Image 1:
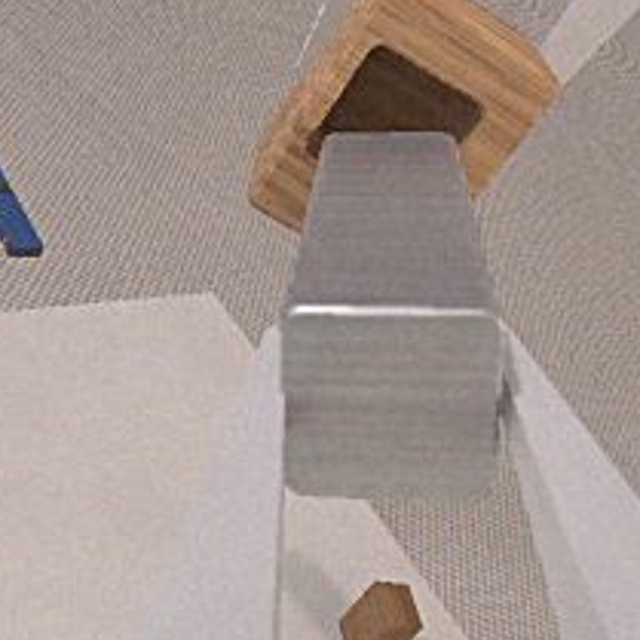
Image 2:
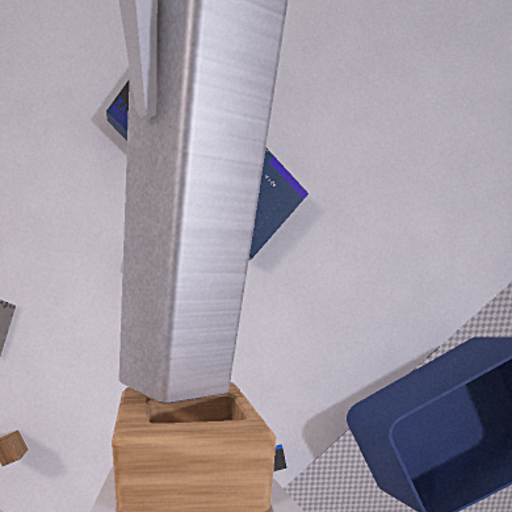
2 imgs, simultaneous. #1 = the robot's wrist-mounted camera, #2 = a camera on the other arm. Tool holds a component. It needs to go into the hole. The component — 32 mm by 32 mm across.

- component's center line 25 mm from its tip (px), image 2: x=178, y=319
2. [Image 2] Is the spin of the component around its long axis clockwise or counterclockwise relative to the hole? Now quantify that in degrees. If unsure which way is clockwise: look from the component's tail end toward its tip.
33° counterclockwise
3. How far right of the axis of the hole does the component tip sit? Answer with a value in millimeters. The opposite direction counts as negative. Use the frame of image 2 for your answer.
-7.8
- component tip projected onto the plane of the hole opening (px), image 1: x=387, y=189
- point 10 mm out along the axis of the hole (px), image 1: x=397, y=146
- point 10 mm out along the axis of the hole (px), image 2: x=193, y=379
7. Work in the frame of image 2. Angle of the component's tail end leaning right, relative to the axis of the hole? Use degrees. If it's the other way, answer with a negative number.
6
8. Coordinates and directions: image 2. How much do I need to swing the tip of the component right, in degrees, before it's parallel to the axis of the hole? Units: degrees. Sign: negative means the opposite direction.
6
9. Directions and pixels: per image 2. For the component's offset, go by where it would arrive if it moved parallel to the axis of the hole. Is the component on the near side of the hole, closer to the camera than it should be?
No
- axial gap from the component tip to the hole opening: 4.2 mm
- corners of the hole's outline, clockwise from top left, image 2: x=148, y=397, x=231, y=393, x=249, y=419, x=148, y=423
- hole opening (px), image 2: x=193, y=406
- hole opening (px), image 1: x=394, y=132
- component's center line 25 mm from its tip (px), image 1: x=388, y=228
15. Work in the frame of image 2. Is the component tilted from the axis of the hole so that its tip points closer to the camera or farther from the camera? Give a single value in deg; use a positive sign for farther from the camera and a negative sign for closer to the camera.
2
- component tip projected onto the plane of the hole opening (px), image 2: x=172, y=397
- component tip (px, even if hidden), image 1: x=388, y=196
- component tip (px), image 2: x=172, y=387
